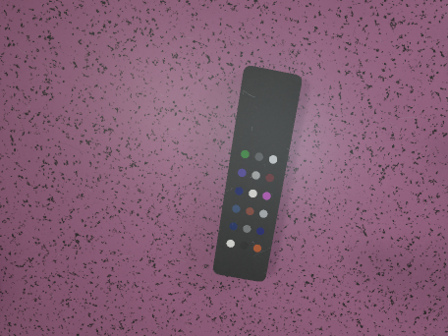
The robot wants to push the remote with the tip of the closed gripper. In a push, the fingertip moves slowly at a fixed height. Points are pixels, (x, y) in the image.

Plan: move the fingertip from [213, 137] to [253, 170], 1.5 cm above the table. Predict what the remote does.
It slides, and turns clockwise by about 10° (seen from above).
